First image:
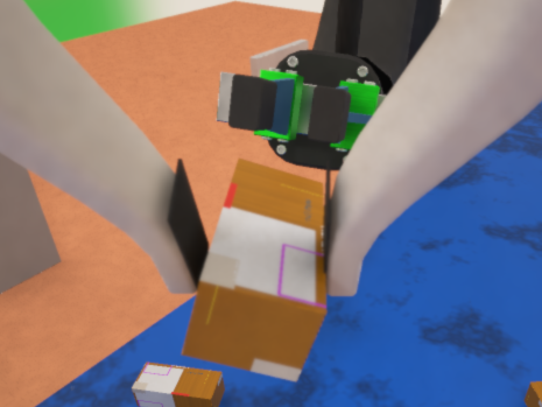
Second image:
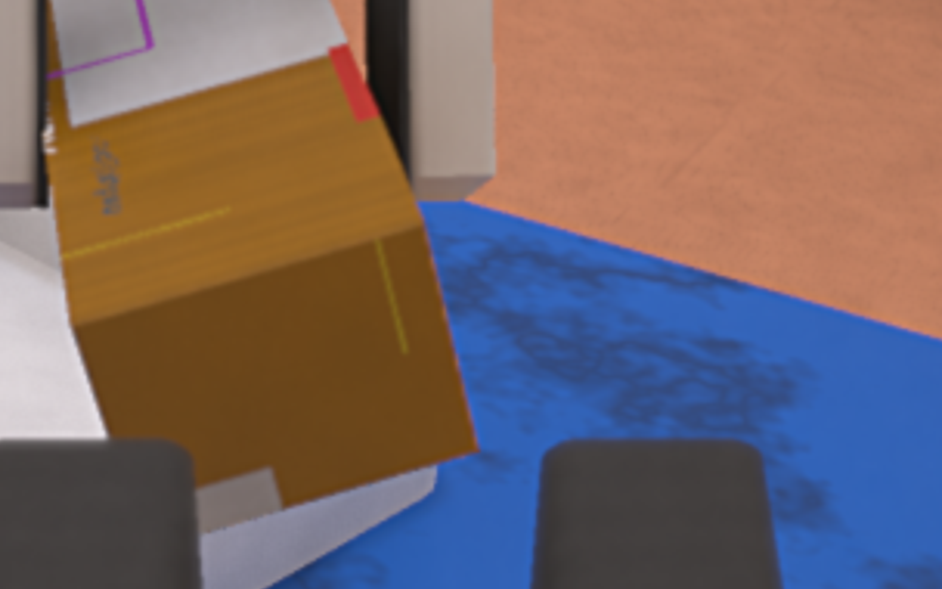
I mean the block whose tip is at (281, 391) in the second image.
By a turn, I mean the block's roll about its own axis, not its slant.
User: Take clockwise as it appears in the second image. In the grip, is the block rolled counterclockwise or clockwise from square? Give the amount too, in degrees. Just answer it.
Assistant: Counterclockwise, 17°

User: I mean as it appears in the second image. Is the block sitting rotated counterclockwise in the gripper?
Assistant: Yes

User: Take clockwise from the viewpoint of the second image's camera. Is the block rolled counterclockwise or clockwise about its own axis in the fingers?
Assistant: Counterclockwise

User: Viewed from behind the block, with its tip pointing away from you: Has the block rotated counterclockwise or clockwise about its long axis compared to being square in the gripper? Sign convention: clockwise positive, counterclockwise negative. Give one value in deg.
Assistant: 17
